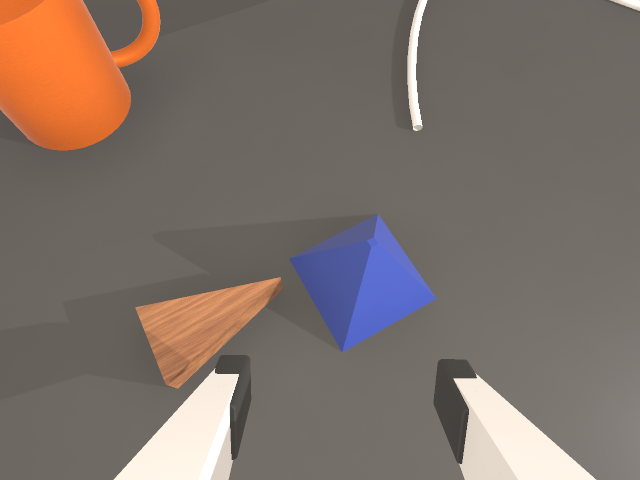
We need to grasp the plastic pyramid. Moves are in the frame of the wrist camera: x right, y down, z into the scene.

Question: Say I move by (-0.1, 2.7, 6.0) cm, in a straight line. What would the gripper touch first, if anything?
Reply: The table

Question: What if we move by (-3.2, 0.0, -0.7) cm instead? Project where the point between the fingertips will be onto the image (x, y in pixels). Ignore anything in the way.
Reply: (246, 387)
